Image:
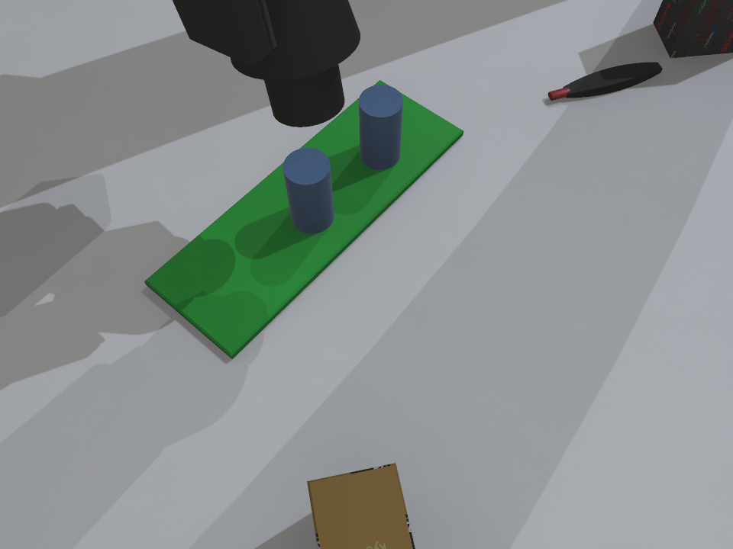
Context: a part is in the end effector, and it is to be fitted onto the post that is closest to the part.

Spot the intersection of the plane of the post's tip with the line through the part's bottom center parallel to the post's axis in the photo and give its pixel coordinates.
(315, 167)
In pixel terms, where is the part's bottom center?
(308, 106)
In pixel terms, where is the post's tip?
(306, 165)
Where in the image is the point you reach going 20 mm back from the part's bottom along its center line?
(294, 41)
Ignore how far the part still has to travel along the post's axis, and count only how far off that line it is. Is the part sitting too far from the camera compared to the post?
No
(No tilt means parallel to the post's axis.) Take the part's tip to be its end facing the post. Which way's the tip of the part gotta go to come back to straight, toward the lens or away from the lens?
Away
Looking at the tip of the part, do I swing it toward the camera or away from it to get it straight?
Away
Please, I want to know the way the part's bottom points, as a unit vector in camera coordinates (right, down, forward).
[0.13, 0.68, 0.72]
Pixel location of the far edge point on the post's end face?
(304, 147)
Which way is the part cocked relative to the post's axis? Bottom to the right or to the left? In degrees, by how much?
Right, 5°
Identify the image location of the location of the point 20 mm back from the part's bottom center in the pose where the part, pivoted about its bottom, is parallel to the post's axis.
(302, 51)
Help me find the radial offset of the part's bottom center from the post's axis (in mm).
3 mm
